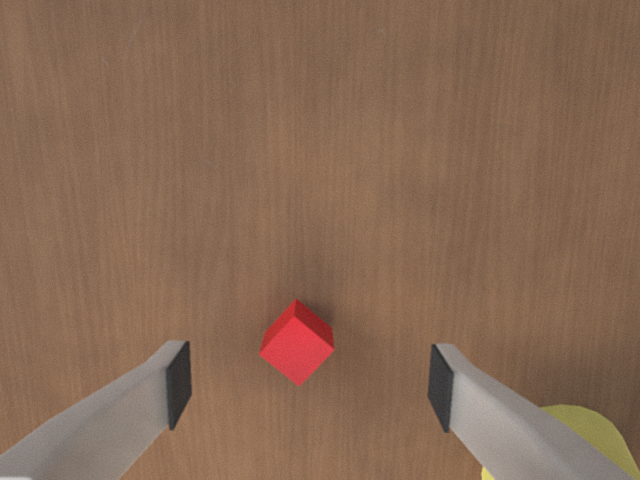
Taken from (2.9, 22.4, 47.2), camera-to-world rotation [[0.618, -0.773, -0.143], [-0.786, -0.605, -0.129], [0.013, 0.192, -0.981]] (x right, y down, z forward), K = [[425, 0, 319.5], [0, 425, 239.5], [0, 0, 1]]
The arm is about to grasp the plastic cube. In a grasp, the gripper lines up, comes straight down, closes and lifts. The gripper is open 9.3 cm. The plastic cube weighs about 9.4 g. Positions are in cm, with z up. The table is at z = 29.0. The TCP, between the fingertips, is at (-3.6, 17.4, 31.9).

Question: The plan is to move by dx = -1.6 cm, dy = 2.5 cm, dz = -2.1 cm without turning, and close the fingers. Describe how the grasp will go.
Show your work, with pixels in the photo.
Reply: Open fingertips: (136, 337) and (350, 340)
Their height above the table: 0.8 cm
Way in: clear.
The fingers overlap it by 1.4 cm from their tips.
Width at the pads: 2.9 cm
Once gripped, the pads press on it head-on.
Weight: about 9.4 g
Center of mass: (297, 340), 0.1 cm horizontally from the middle of where it's gripped
The pads can hold that.
Answer: It's held firmly, and lifts cleanly.

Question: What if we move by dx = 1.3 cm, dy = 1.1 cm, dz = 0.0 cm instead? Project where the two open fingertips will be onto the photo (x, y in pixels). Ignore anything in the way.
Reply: (188, 326) and (431, 329)

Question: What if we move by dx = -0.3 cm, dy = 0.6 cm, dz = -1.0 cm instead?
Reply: (182, 353) and (408, 356)

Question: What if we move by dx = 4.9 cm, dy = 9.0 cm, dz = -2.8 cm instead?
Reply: (100, 122) and (326, 127)

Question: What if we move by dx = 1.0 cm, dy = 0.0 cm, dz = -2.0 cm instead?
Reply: (217, 328) and (432, 331)

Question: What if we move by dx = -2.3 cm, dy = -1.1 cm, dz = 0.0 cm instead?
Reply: (181, 424) and (412, 426)

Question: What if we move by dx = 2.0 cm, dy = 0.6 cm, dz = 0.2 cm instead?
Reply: (206, 321) and (453, 324)
